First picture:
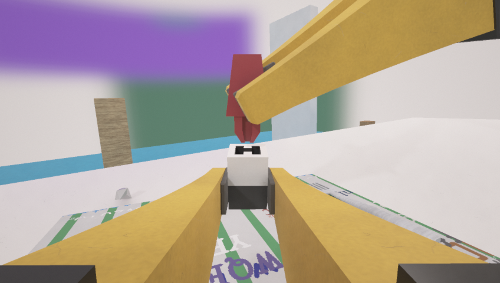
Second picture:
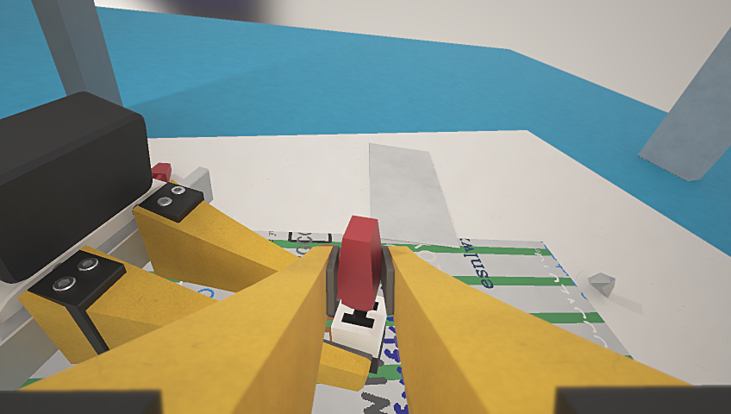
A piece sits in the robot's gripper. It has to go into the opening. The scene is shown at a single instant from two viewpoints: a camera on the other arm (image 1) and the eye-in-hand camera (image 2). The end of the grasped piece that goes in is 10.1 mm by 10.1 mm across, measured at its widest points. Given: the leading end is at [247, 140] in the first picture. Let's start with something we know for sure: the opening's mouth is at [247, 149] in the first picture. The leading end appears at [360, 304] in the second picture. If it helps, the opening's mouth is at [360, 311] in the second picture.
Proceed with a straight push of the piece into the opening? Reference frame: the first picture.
Yes. It's lined up and straight, so push it straight in.

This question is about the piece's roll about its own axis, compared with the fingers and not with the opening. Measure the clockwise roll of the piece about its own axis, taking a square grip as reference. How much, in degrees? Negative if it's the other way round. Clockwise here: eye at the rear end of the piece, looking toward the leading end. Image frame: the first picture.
14
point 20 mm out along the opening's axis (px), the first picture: [247, 102]
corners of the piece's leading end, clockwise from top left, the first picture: [241, 139], [253, 139], [253, 142], [241, 142]
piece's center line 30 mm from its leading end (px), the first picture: [247, 65]
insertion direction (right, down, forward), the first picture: [0.00, 0.95, 0.31]
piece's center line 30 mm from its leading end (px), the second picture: [360, 238]
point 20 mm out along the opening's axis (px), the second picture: [360, 272]
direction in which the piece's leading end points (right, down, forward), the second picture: [-0.01, 0.80, 0.60]
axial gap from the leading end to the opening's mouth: 4 mm
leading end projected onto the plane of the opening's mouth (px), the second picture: [360, 311]
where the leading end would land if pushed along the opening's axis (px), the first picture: [247, 149]
